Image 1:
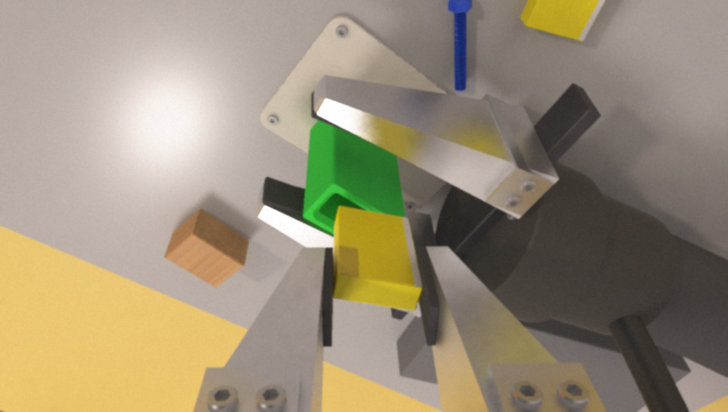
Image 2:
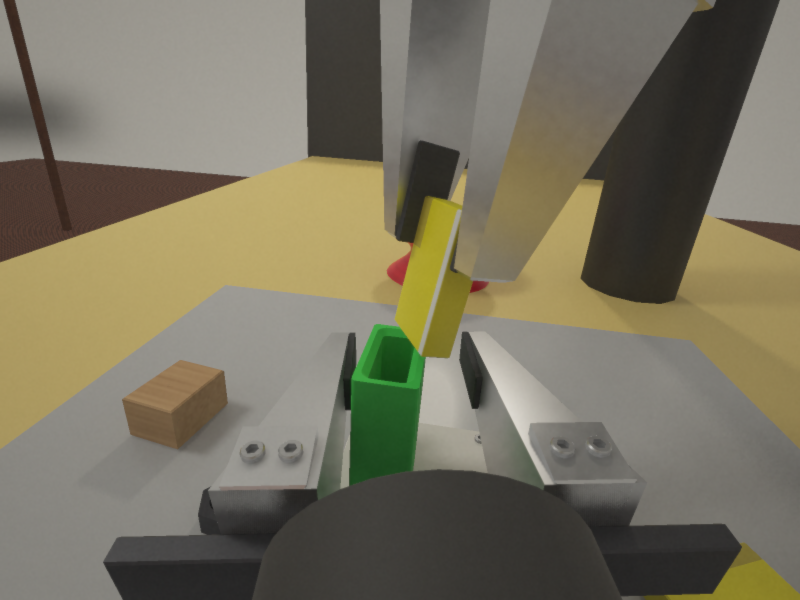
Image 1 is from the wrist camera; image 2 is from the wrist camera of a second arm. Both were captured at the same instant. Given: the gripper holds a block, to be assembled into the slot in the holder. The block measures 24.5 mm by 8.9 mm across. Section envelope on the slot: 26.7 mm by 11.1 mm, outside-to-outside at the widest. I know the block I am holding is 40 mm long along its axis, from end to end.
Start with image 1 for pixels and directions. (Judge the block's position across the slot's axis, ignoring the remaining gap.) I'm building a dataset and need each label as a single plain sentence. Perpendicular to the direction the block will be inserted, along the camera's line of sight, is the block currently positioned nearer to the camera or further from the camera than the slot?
It is positioned nearer to the camera.
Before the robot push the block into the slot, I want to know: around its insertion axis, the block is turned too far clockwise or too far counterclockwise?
Too far counterclockwise
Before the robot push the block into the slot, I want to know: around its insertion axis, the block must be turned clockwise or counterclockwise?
Clockwise
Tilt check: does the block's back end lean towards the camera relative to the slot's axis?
Yes
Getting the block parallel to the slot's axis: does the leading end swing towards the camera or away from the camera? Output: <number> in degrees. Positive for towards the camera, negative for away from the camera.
11
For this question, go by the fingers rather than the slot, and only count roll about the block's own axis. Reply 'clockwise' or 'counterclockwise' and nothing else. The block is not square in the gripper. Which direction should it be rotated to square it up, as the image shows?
counterclockwise
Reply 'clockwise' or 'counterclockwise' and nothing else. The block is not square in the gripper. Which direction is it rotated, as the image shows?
clockwise
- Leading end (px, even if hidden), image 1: (371, 222)
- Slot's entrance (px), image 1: (355, 222)
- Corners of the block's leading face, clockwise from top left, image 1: (339, 206), (407, 218), (401, 237), (335, 226)
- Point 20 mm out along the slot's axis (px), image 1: (357, 261)
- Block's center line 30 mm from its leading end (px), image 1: (375, 272)
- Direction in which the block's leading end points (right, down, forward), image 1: [-0.03, -0.47, 0.88]
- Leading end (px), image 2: (419, 338)
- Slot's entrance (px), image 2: (394, 352)
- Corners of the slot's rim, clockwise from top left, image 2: (383, 330), (416, 334), (406, 379), (367, 374)
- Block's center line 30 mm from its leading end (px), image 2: (446, 240)
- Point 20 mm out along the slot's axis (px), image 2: (398, 292)
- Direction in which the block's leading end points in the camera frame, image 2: [-0.23, 0.92, 0.31]
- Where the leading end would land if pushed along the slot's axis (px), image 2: (417, 356)
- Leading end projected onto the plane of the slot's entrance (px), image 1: (370, 210)
